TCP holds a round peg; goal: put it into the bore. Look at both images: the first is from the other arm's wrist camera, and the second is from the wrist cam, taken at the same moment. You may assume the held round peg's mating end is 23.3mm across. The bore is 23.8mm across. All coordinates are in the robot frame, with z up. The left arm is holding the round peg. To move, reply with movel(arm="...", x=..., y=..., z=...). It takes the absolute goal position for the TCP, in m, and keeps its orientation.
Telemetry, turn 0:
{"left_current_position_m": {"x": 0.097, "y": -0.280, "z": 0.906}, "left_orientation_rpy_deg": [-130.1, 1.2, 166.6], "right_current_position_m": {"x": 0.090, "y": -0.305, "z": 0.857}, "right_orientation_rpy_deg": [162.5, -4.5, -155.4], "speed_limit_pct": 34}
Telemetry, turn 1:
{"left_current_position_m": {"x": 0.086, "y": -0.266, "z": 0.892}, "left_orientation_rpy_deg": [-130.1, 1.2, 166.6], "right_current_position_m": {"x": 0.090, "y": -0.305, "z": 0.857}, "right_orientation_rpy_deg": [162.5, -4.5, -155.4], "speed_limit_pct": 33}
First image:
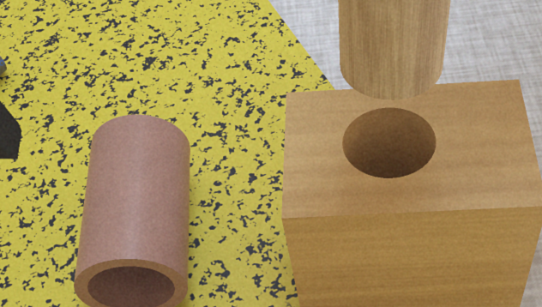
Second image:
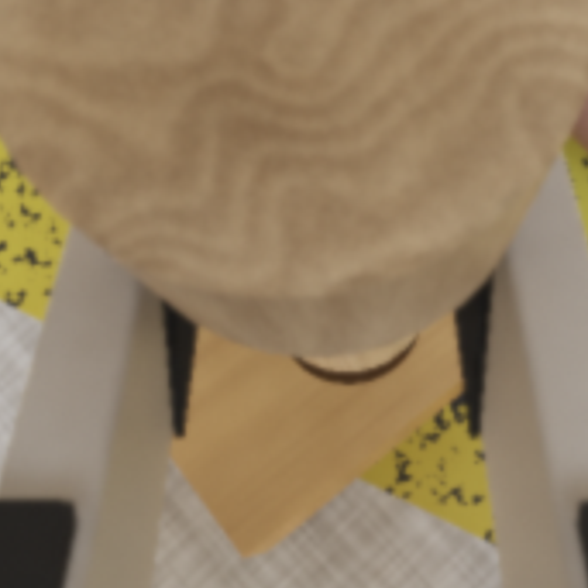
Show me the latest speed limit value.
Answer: 33%
